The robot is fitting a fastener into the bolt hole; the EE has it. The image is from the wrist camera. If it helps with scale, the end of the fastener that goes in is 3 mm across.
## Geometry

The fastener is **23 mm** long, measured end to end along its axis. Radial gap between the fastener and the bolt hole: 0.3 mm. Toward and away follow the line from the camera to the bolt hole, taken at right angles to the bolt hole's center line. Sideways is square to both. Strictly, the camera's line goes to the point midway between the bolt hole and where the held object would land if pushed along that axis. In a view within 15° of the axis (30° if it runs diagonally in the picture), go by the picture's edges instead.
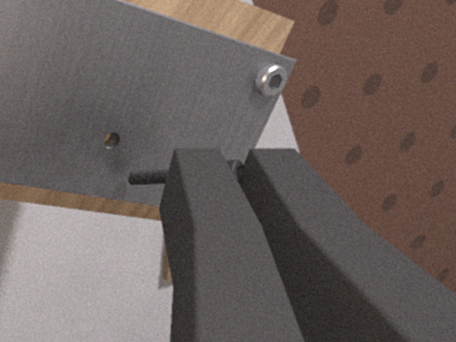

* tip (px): (131, 178)
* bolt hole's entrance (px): (112, 140)
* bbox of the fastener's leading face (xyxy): [127, 171, 135, 185]
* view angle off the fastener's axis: 54°
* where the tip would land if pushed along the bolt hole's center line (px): (126, 174)
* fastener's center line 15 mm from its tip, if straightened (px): (173, 209)

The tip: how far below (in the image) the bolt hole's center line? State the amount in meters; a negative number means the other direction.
0.0040

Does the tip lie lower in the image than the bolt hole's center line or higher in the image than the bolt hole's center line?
lower

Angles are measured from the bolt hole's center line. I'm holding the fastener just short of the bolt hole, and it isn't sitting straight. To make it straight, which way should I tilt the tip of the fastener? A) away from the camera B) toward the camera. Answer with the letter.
A

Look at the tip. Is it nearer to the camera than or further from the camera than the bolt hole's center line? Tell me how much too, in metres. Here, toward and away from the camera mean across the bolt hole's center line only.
further, 0.0079 m

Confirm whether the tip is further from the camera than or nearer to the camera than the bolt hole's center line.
further

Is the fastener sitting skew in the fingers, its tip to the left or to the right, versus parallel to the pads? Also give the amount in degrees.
left, 41°
